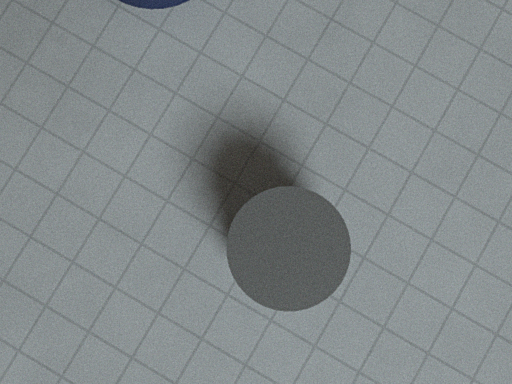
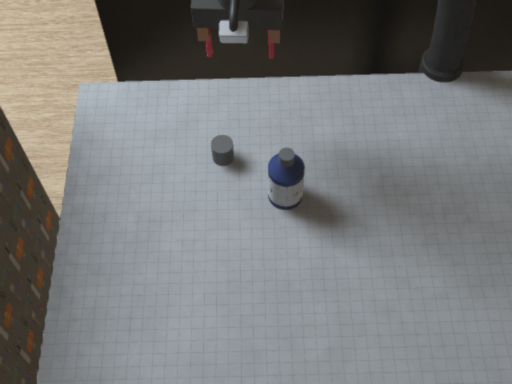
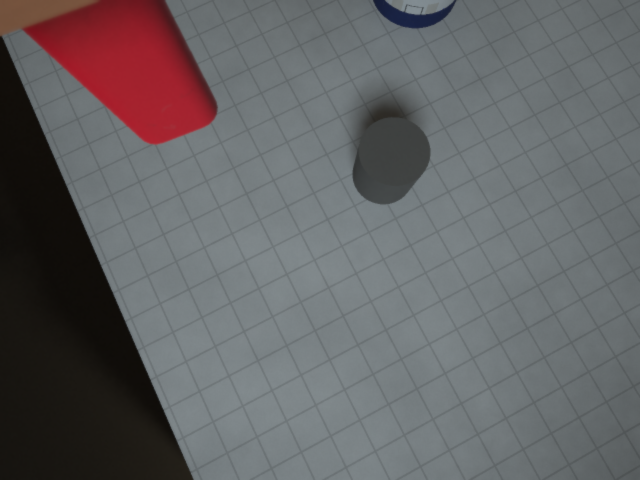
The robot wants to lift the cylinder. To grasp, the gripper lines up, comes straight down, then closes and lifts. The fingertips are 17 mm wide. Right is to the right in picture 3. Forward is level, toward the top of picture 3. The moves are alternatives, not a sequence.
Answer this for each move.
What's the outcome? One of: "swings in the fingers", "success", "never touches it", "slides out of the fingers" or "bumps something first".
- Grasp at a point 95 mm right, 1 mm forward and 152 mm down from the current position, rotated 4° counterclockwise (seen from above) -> never touches it
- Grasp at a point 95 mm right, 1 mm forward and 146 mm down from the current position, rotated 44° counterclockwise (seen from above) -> never touches it
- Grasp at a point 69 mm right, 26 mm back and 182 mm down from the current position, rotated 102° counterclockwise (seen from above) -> bumps something first
